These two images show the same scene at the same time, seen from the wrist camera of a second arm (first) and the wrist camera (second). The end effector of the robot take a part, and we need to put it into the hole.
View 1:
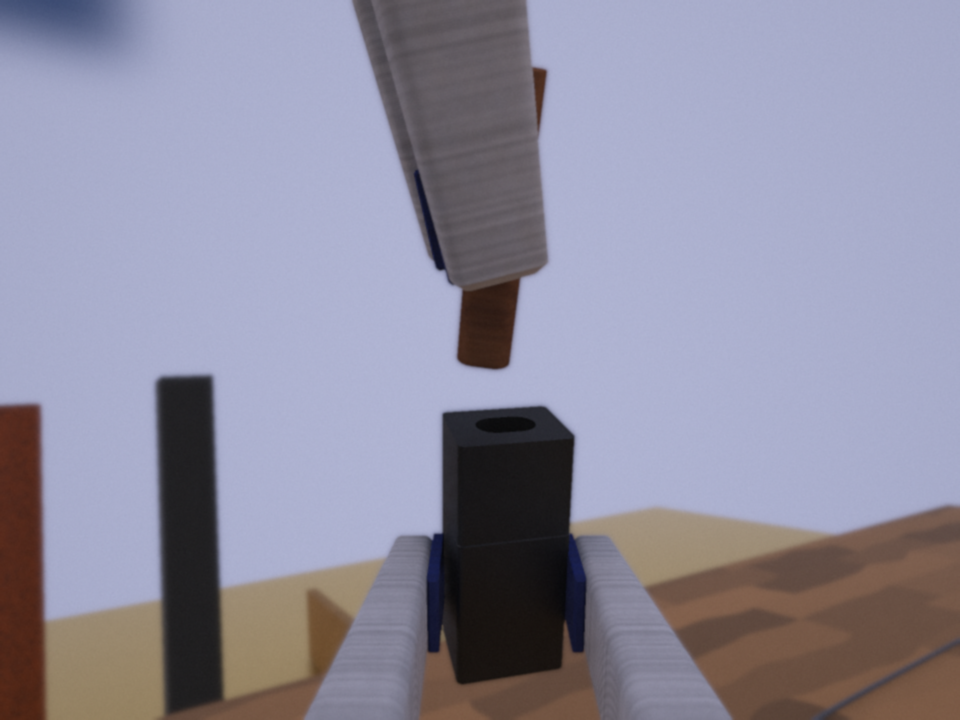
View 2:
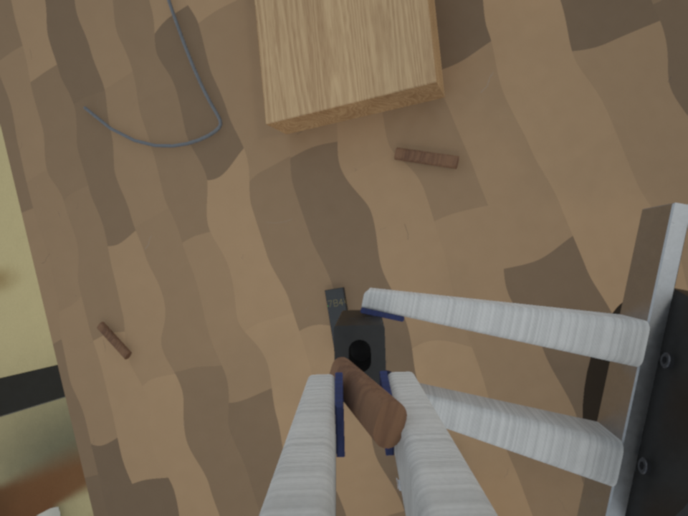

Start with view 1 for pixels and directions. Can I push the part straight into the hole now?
Not yet. Swing the part's rear end 4.6° left and 15.0° farther from the camera, pivoting on its tip. Twist it 18.7° counterclockwise, as seen from its rear end. Shift the part 4 mm right and 5 mm closer to the camera. Then slide it straight in.
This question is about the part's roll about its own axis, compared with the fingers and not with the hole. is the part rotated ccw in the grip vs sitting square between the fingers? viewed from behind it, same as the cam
no
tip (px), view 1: (483, 359)
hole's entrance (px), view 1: (505, 424)
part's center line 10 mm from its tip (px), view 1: (488, 305)
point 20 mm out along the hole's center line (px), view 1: (508, 304)
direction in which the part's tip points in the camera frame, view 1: [-0.09, 0.86, 0.50]
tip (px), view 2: (340, 372)
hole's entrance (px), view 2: (359, 356)
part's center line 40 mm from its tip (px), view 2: (382, 416)
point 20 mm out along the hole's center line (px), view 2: (358, 372)
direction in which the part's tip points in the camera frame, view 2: [-0.22, 0.02, 0.97]
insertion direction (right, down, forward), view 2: [0.05, 0.00, 1.00]
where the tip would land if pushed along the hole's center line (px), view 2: (341, 364)
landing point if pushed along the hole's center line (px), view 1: (482, 413)
